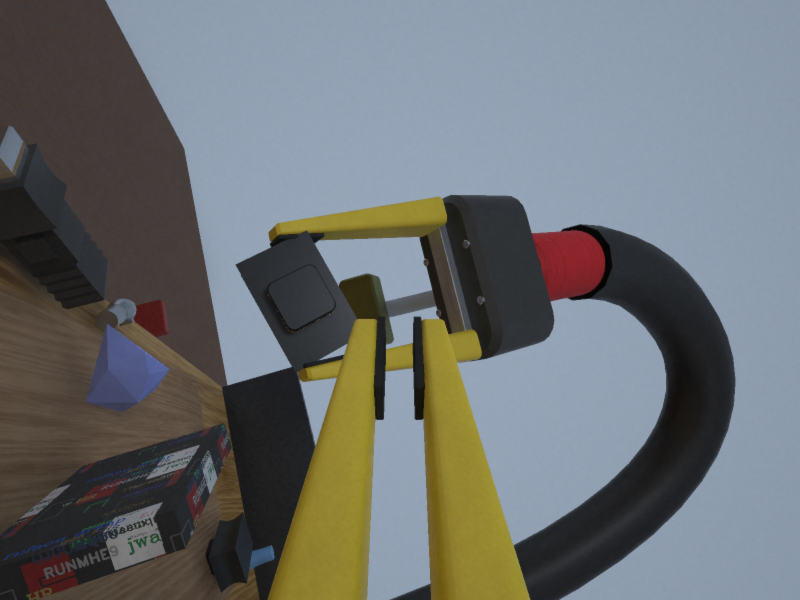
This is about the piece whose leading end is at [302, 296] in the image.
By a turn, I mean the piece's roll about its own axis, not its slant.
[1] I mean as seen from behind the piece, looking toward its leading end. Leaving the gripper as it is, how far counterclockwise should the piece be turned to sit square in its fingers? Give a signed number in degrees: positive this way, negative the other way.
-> +16.7
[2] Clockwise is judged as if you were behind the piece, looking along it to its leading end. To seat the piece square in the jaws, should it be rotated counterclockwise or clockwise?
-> counterclockwise
